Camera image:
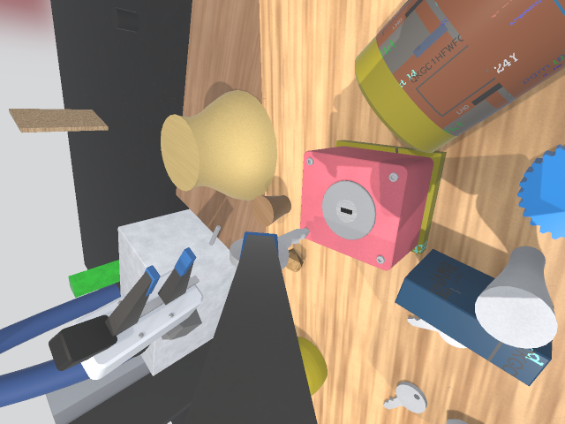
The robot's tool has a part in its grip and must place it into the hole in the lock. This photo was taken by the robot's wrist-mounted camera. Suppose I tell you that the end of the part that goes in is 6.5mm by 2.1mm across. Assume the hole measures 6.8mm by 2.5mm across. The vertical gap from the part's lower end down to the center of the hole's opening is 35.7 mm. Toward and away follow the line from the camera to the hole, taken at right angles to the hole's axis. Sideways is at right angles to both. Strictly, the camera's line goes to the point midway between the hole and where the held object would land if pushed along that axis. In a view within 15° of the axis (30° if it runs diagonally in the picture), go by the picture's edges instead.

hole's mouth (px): (346, 211)
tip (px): (306, 231)
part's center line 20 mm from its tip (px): (275, 246)
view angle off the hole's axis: 35 degrees
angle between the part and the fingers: 43 degrees
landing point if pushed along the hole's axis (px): (350, 212)

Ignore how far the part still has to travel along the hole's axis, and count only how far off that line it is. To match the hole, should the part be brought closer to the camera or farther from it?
Farther

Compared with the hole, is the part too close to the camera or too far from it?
Too close

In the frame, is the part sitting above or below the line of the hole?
Below

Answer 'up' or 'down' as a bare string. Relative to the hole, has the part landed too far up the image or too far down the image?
down

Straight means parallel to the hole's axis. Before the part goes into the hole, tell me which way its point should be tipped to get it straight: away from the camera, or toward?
Toward

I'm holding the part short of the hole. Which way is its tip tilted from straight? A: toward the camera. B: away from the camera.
B
